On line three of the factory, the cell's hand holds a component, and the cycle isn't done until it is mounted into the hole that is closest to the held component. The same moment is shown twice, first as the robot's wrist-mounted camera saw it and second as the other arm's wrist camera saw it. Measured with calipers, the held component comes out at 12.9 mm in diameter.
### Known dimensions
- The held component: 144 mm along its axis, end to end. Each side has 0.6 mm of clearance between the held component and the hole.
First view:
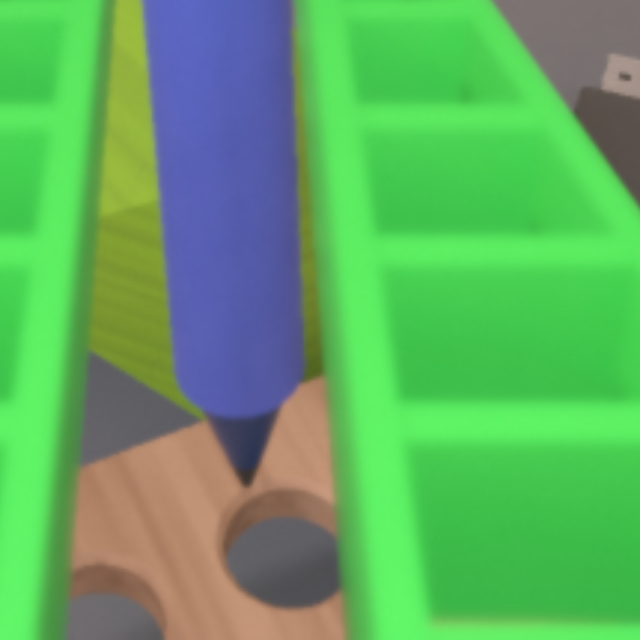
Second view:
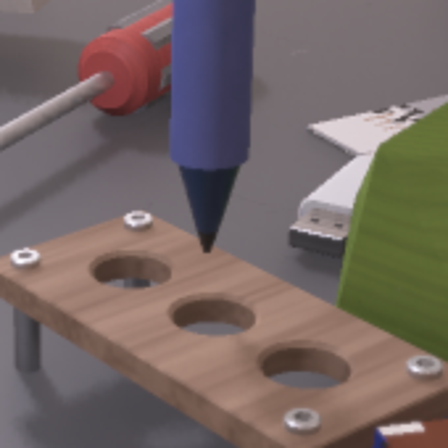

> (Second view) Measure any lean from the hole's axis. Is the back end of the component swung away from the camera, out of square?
Yes
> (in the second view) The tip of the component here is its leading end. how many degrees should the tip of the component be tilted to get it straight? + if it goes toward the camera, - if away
-3°
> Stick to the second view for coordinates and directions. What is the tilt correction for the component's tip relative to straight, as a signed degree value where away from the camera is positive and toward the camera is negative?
+3°
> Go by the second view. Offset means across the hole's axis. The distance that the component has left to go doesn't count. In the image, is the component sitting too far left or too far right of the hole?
Left
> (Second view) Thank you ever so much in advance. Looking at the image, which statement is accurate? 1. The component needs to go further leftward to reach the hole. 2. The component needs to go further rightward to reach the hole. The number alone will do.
2
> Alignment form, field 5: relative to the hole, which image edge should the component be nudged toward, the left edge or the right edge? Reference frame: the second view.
Right edge
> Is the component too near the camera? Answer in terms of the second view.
No
